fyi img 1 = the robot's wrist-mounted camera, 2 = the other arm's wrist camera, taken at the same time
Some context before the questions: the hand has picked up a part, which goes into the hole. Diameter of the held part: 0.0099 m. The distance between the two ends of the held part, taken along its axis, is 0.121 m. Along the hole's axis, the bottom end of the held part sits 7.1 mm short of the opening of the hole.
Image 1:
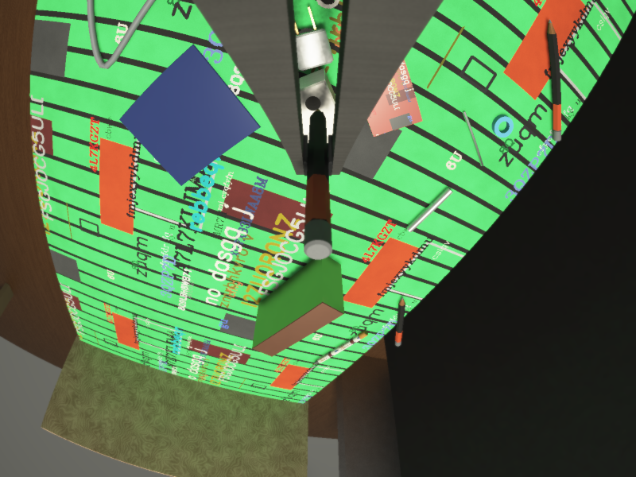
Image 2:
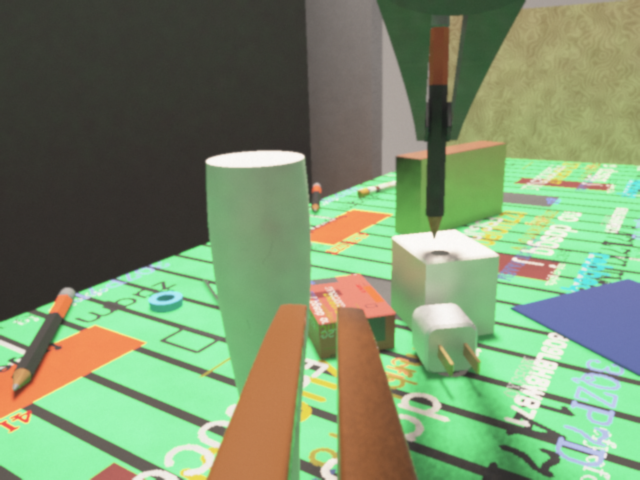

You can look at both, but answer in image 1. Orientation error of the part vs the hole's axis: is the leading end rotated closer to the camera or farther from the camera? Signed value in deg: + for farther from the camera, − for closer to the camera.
-6
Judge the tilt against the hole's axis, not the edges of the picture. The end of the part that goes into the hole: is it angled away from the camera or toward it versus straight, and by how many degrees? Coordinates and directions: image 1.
Toward the camera, 6°
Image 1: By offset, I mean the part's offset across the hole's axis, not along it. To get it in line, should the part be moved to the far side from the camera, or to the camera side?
To the camera side, 2 mm.
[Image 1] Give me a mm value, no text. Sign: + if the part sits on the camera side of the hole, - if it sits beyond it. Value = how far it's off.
-2
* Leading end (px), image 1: x=317, y=109
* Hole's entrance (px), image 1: x=313, y=103
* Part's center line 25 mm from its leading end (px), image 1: x=317, y=126
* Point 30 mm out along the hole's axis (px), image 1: x=312, y=117
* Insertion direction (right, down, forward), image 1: [0.00, -0.65, 0.76]
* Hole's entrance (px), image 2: x=440, y=252
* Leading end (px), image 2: x=434, y=238
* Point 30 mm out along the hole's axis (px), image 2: x=441, y=198
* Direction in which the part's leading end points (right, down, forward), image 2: [0.02, 0.98, 0.20]
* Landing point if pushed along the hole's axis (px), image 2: x=433, y=251
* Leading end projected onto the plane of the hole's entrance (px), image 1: x=317, y=106
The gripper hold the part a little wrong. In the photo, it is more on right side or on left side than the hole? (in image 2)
Left side
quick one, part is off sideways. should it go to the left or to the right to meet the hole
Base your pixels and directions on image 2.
to the right
